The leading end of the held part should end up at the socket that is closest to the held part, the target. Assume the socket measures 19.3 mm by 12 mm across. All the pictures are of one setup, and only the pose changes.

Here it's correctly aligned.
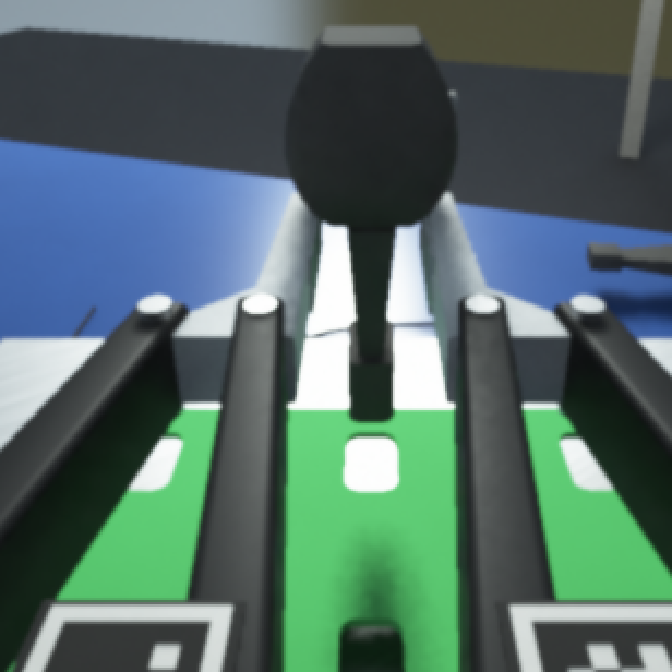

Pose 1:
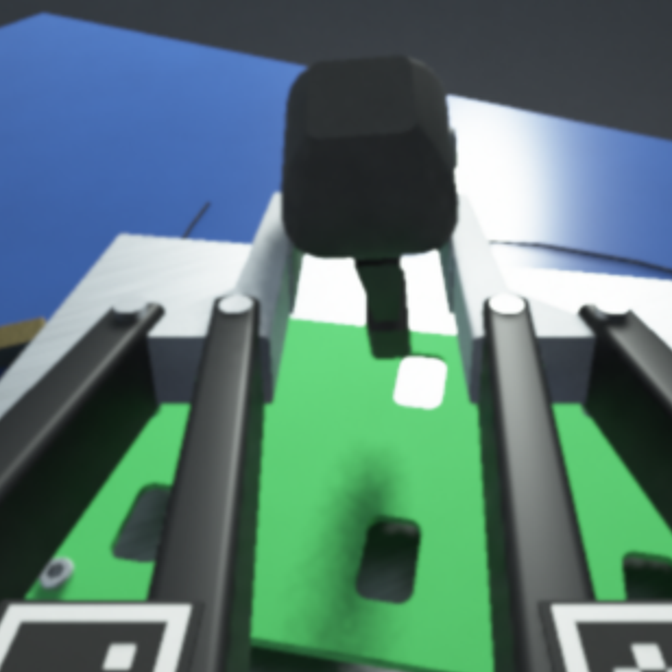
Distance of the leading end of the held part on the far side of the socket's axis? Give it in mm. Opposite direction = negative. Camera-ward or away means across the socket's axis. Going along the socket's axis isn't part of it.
+0.8

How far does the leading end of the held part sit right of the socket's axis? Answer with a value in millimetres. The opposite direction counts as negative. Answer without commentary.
-7.8

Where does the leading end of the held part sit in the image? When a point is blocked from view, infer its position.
[390, 329]

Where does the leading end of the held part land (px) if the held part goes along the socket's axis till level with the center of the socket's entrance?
[390, 375]

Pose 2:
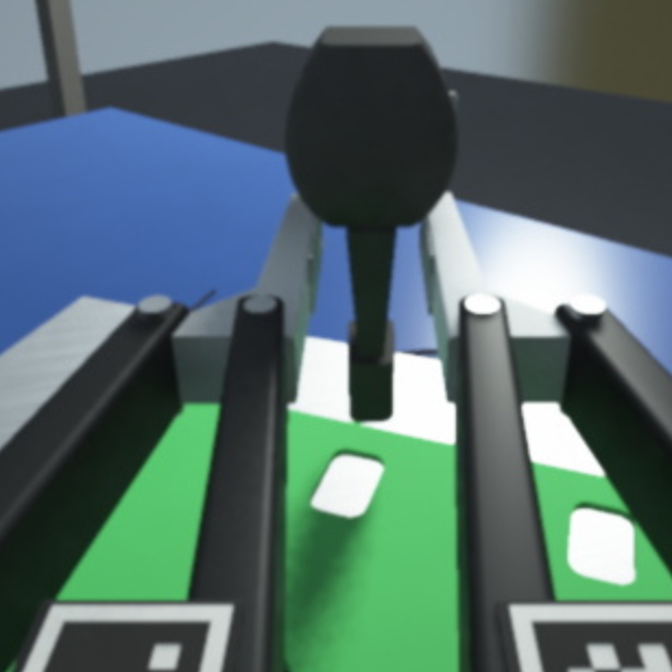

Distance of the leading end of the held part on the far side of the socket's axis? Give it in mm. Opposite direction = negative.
+15.5

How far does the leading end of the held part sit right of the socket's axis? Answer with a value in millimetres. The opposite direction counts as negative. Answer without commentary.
+5.0

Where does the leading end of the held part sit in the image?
[371, 398]

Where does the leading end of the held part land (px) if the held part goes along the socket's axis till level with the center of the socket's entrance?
[370, 433]

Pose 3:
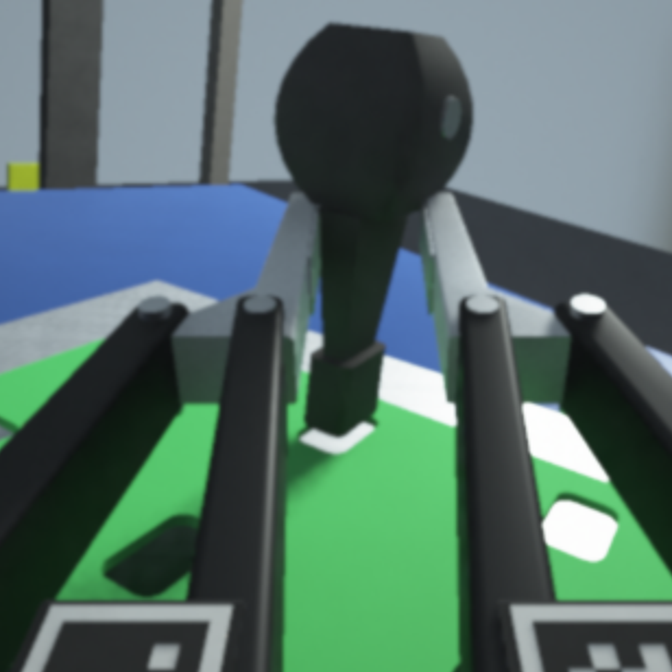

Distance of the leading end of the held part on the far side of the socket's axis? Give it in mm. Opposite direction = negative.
+0.6

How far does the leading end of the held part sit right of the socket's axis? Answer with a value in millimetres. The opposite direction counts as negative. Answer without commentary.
+0.2

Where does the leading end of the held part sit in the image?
[341, 417]

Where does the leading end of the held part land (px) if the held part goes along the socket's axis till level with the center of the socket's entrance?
[339, 427]

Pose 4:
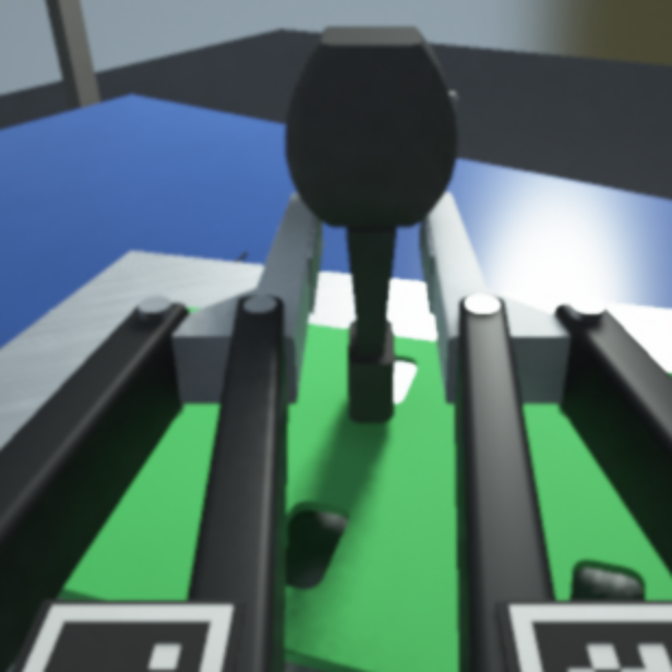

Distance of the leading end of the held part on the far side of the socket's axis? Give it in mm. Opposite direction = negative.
-10.4

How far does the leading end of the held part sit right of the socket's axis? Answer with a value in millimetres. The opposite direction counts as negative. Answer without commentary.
-3.8

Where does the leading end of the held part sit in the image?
[371, 398]

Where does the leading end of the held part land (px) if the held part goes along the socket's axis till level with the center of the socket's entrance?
[371, 404]

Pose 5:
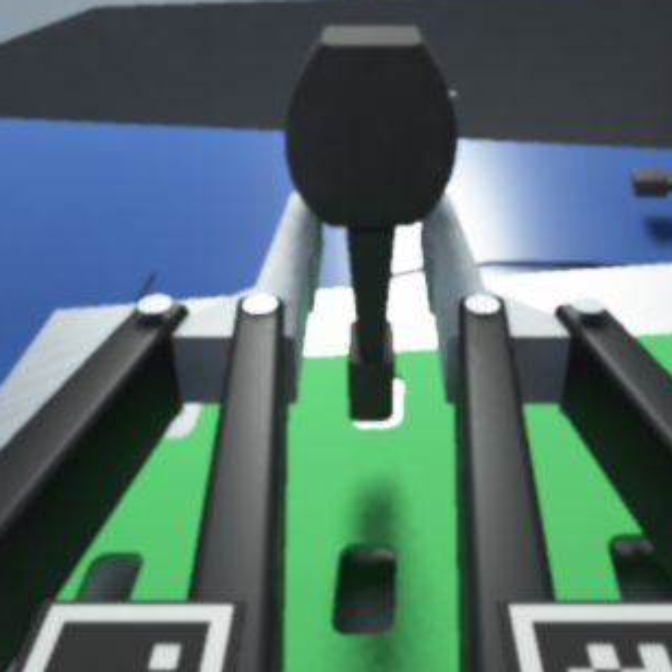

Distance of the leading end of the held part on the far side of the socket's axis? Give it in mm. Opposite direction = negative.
-13.0

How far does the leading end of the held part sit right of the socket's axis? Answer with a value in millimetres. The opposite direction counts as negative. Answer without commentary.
-1.6

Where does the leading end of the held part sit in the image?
[371, 398]

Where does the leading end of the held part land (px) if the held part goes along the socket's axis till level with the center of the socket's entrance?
[377, 437]
